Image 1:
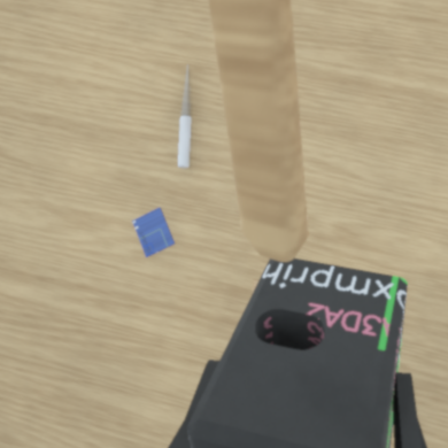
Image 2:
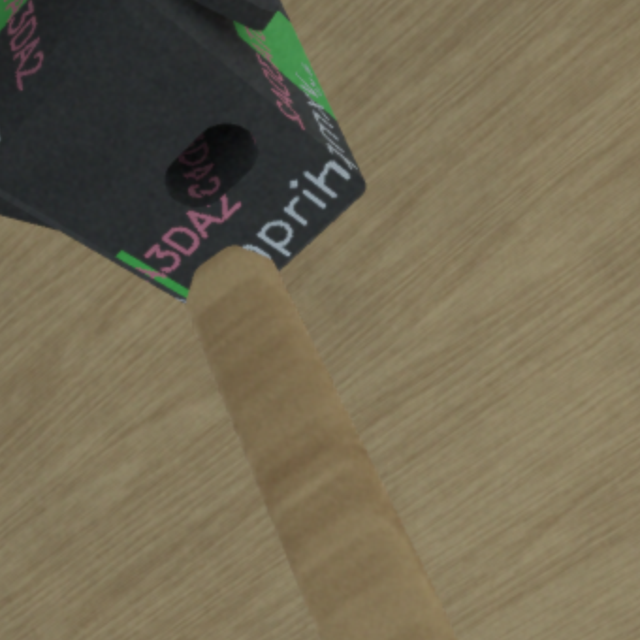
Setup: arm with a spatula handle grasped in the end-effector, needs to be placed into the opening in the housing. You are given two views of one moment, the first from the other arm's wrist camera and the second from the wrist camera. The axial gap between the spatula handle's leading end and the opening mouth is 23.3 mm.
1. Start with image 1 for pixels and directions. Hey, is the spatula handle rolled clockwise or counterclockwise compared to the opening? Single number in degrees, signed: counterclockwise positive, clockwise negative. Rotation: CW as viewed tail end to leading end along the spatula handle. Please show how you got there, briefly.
Across its leading end, its midline runs from (259, 246) to (294, 257)
Matched to the opening, that would run from (257, 249) to (296, 254)
So it's rolled about 12° clockwise
Answer: -12

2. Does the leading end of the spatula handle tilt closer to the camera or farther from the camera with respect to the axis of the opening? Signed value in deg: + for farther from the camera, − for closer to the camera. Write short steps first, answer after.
If it were straight, the spatula handle would be seen about 47° from end-on
It's seen about 52° from end-on
Its tail end leans 52 - 47 = 5° farther from the camera, so its leading end points closer to the camera
Answer: -5

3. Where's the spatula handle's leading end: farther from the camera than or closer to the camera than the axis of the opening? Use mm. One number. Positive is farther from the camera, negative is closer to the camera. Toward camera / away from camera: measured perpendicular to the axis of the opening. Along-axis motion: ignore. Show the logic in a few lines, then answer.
Image 1: leading end at (276, 252), opening at (289, 328)
Image 2: leading end at (221, 266), opening at (211, 166)
Let g be the gap along the axis, d the offset away from image 1's camera, and s the offset to the right in image 1
s ≈ -1.4 mm
In image 1 it looks 11.7 mm out along the axis: 0.64 g + 0.77 d + 0.01 s = 11.7
In image 2 it looks -2.5 mm across the axis (right is positive): 0.8 d - 0.59 s = -2.5
Solving: g = 23.3 mm, d = -4.2 mm
Answer: -4.2

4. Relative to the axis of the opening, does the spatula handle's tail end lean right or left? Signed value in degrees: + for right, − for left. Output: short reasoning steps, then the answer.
Leading end at (276, 252)
30 mm back along its center line: (257, 73)
If it were straight, that would be at (265, 79)
The difference has a component of 7.7 px left
At about 7.65 px/mm, that's 7.7 / 7.65 = 1.0 mm
Its tail end leans asin(1.0 / 30) = 2° that way, so its leading end points right
Answer: -2

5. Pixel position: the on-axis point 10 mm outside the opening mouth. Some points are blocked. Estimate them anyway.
(287, 290)

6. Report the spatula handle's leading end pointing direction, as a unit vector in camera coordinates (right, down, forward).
[0.04, 0.89, 0.46]

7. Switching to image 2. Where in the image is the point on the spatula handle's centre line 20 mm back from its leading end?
(275, 388)

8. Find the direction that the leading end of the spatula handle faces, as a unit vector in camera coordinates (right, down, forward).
[-0.42, -0.73, 0.54]

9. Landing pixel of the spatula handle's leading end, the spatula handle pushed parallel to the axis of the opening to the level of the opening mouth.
(183, 147)

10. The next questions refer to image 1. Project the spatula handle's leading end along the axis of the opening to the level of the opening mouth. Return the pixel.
(283, 348)

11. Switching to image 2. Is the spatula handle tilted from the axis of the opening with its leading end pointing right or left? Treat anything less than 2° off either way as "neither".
Left

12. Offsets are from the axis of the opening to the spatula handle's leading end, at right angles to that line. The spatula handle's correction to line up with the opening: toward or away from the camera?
Away

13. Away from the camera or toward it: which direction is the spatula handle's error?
Toward the camera.
